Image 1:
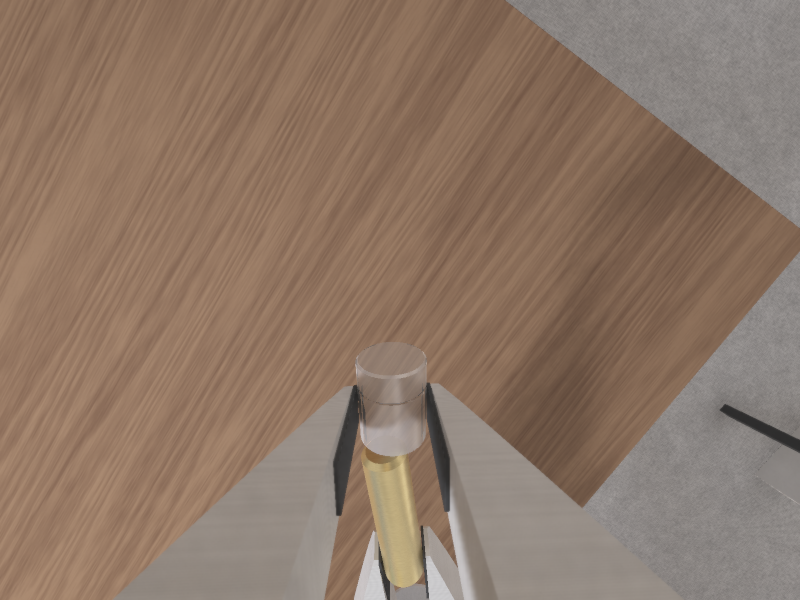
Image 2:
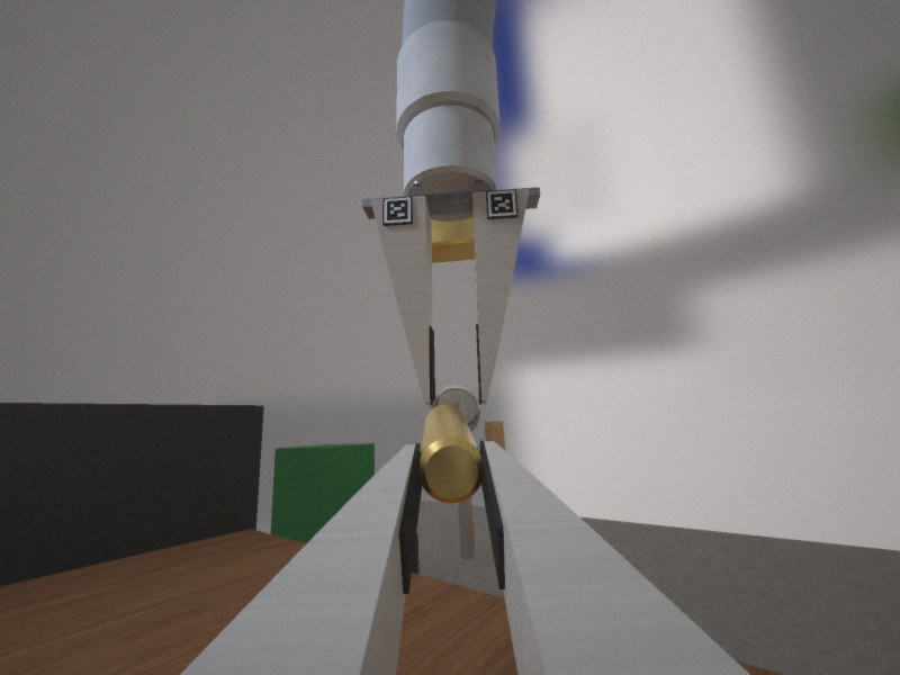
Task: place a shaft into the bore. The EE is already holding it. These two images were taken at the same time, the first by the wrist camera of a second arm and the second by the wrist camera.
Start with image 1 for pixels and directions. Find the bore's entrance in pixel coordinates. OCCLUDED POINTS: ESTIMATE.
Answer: (393, 430)

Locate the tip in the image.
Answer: (383, 449)

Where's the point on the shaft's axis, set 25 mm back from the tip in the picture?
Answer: (391, 494)

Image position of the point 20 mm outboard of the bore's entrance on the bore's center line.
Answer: (394, 471)

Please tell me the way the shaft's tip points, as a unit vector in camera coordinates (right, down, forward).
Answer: [-0.12, -0.93, -0.34]

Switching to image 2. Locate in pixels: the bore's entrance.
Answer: (455, 412)

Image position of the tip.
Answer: (445, 423)

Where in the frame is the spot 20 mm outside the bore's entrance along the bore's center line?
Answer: (453, 419)

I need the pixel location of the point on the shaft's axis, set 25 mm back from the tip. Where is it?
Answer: (446, 435)

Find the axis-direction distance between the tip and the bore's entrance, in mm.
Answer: 12

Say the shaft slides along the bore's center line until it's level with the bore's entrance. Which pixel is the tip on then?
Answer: (447, 419)

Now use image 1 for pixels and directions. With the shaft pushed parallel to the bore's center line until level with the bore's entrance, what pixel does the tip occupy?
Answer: (382, 425)

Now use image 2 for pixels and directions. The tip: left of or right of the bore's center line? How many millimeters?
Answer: 4 mm left

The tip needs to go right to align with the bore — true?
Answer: yes

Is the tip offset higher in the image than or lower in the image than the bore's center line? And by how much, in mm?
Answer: 3 mm lower

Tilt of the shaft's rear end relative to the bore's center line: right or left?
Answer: right

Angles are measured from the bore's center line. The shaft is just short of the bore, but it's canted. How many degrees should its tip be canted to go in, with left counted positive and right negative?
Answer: -6.0°
